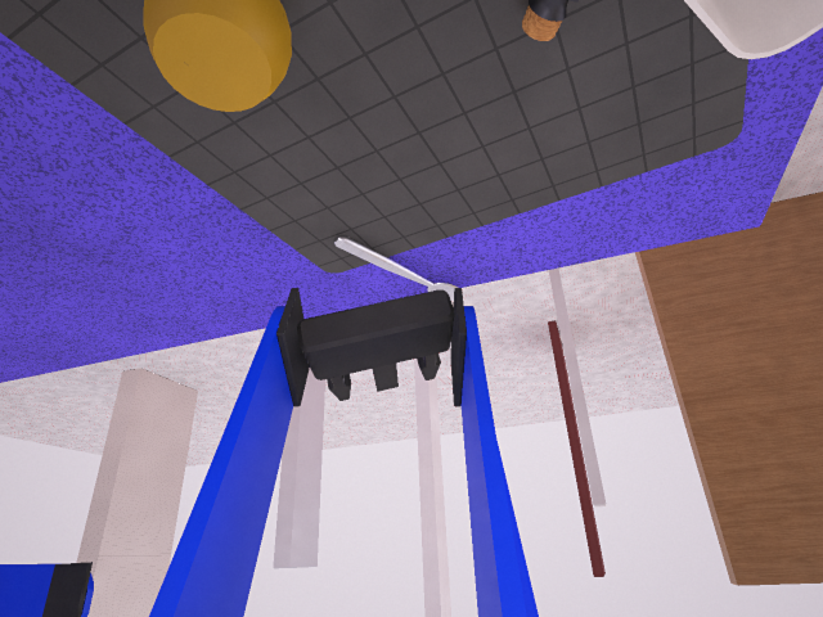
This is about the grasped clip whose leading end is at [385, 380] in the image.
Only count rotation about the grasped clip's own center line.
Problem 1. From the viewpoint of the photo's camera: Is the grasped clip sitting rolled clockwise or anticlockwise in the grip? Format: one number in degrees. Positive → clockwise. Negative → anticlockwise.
-14
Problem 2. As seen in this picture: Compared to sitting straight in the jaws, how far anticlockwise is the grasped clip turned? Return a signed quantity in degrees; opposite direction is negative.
14
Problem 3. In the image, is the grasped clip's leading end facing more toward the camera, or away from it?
Away
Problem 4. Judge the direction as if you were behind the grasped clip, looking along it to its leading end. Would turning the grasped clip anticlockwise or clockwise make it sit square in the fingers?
Clockwise
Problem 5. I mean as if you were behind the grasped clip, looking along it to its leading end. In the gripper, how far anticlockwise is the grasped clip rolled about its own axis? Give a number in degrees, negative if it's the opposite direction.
14
